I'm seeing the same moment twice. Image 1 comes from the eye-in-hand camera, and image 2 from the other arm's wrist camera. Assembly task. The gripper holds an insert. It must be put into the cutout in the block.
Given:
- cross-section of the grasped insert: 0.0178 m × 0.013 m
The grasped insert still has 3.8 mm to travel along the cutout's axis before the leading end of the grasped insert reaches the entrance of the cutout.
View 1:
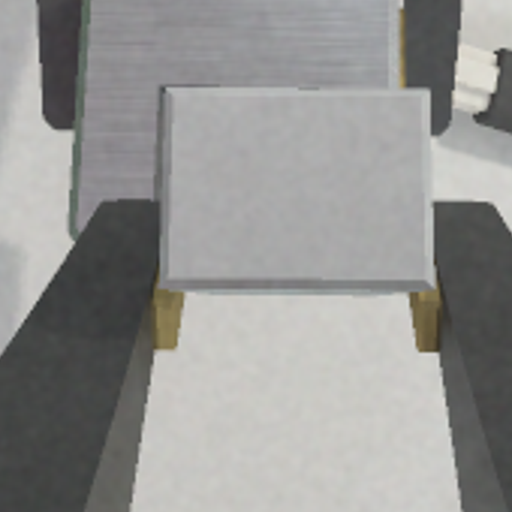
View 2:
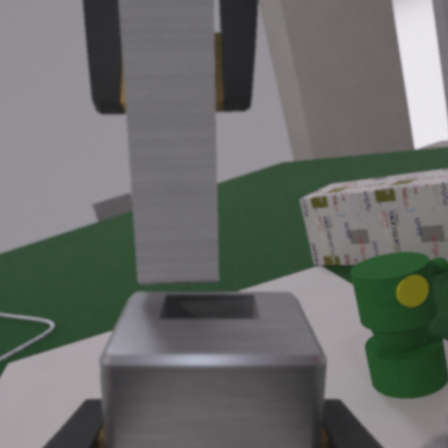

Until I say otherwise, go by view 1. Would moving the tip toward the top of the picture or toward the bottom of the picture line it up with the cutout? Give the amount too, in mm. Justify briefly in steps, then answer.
Tip at [296, 236], cutout at [240, 151]
Gap along the axis ≈ 3.8 mm
Pushed straight in, it lands at [297, 237]
Its miss has a component of 86.1 px toward the bottom of the picture
Scale that way ≈ 8.65 px/mm
Offset = 86.1 / 8.65 = 10.0 mm
Final answer: 10.0 mm up
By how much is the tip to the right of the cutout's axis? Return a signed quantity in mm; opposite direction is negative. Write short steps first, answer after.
Tip at [296, 236], cutout at [240, 151]
Gap along the axis ≈ 3.8 mm
Pushed straight in, it lands at [297, 237]
Its miss has a component of 57.5 px to the right
Scale that way ≈ 8.49 px/mm
Offset = 57.5 / 8.49 = 6.8 mm
Final answer: +6.8
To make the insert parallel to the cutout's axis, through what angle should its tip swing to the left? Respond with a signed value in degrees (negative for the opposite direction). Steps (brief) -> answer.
Tip at [296, 236]
50 mm back along its center line: [297, 203]
If it were straight, that would be at [282, 202]
The difference has a component of 14.2 px to the right
At about 13.06 px/mm, that's 14.2 / 13.06 = 1.1 mm
Its back end leans asin(1.1 / 50) = 1° that way, so its tip points to the left
Final answer: -1
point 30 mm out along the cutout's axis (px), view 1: [220, 116]
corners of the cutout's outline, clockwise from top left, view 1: [158, 85], [326, 88], [325, 220], [152, 217]
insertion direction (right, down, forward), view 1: [0.03, 0.28, 0.96]
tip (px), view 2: [179, 276]
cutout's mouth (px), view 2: [209, 306]
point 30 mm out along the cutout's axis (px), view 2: [209, 163]
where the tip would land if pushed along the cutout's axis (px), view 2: [180, 292]
